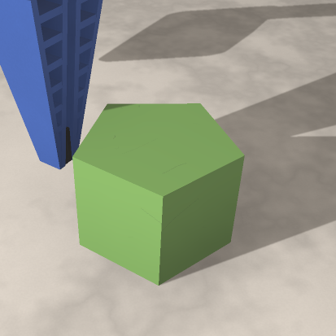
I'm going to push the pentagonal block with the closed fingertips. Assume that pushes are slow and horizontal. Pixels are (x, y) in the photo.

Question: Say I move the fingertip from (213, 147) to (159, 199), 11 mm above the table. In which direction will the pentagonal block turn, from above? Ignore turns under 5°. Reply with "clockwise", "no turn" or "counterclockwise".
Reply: no turn
